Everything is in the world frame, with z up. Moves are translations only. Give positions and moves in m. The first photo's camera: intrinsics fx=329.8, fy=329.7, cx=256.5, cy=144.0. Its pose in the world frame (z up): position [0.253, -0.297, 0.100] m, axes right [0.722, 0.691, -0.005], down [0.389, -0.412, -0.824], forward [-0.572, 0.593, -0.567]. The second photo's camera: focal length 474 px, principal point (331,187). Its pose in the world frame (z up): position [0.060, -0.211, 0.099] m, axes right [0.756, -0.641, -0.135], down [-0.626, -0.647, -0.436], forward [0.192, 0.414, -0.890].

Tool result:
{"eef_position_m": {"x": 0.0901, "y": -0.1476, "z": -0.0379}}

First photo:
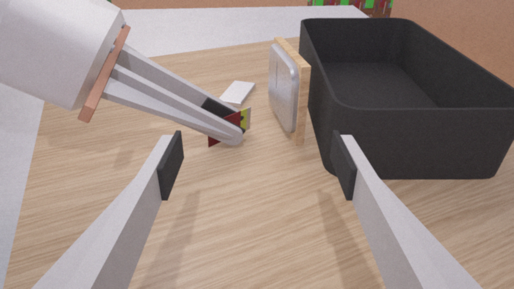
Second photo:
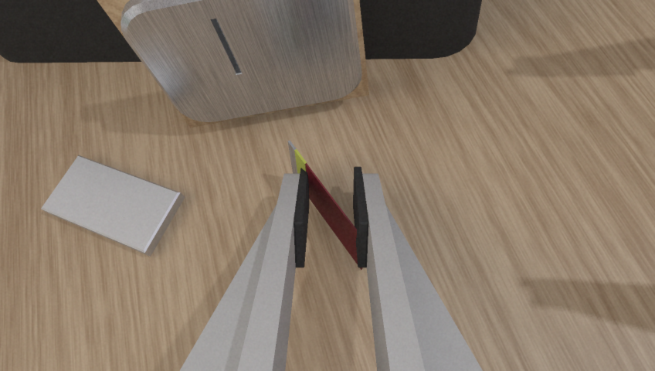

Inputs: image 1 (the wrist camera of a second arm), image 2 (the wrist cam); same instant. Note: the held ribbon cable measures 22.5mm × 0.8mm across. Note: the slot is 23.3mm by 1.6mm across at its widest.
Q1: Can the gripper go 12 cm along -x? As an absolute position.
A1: {"x": -0.0299, "y": -0.1476, "z": -0.0379}
